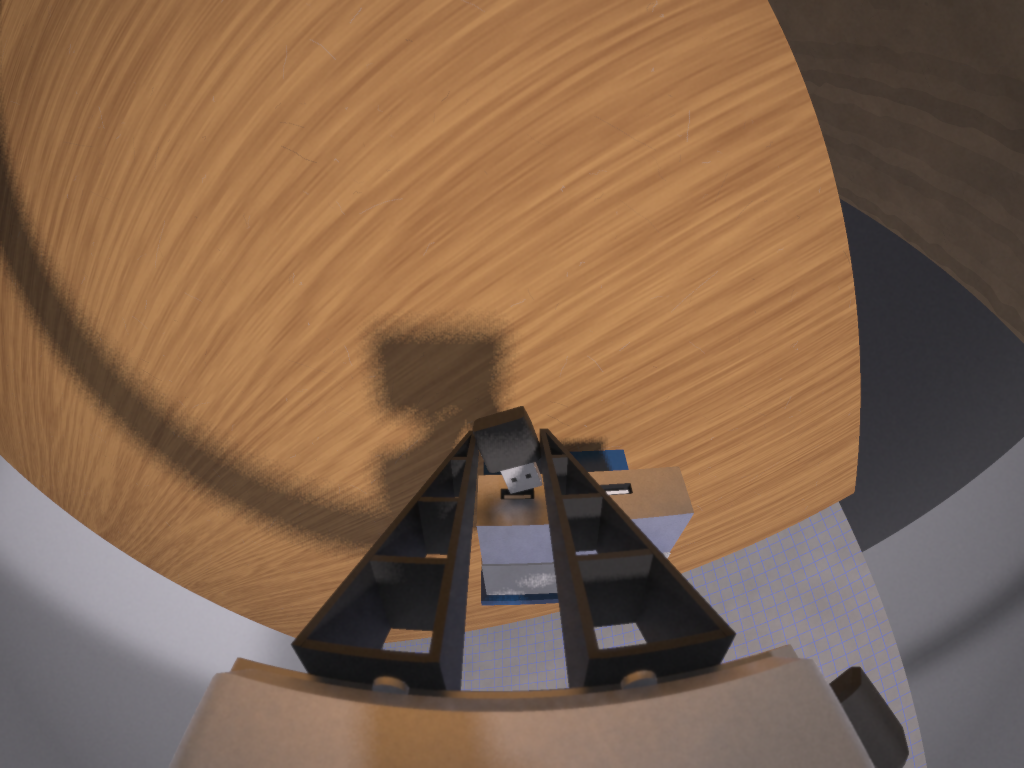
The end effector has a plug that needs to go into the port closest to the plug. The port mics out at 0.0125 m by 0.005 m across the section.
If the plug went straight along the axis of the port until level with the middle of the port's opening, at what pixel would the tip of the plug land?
x=526, y=493
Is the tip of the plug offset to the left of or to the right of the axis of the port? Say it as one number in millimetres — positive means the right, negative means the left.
3.2
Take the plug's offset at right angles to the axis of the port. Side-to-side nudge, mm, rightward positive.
-3.2 mm
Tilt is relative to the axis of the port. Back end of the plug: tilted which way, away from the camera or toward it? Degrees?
Away from the camera, 18.0°
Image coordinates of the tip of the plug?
x=526, y=486
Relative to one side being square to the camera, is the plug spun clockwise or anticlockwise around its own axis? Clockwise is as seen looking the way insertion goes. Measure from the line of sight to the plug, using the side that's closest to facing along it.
clockwise
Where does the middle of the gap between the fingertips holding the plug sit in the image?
x=508, y=441
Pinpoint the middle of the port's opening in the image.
x=517, y=493
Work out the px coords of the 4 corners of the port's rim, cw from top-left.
x=500, y=488, x=534, y=487, x=534, y=498, x=500, y=499
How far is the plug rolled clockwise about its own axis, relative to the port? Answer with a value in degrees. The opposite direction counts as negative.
0.0
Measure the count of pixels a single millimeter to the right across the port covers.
2.7
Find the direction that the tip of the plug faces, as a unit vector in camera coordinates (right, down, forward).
[0.33, 0.87, 0.37]
